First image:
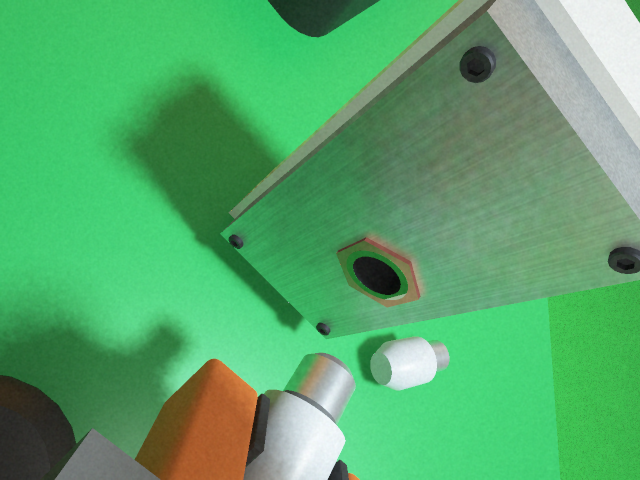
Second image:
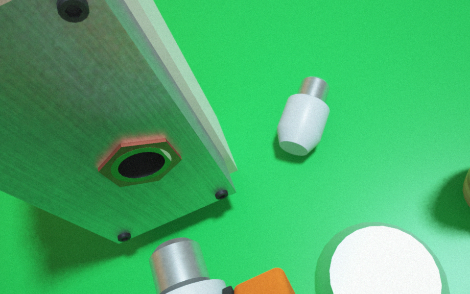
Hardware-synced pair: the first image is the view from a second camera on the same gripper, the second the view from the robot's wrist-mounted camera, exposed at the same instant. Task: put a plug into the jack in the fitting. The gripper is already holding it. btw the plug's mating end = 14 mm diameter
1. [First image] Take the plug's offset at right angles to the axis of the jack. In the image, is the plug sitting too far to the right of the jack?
Yes
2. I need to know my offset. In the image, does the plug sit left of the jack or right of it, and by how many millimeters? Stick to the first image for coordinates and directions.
Right of it, 2.7 mm
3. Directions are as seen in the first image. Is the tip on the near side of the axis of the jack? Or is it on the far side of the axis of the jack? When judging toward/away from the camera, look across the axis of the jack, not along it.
Far side
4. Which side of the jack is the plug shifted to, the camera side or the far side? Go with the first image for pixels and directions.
The far side, 1.3 mm.
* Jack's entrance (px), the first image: (376, 276)
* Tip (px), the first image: (332, 365)
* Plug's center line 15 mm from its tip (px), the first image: (301, 422)
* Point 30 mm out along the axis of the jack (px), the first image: (320, 364)
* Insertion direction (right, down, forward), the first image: [0.51, -0.64, 0.57]
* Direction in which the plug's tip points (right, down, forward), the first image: [0.48, -0.65, 0.59]
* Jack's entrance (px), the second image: (141, 165)
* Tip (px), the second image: (172, 246)
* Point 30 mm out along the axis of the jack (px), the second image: (164, 257)
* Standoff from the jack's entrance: 27.9 mm
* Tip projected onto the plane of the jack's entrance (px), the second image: (150, 161)
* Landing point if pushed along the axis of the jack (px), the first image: (383, 283)
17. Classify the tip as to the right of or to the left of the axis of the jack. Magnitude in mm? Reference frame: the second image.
Right, 2.8 mm
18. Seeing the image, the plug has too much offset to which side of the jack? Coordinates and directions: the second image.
The right
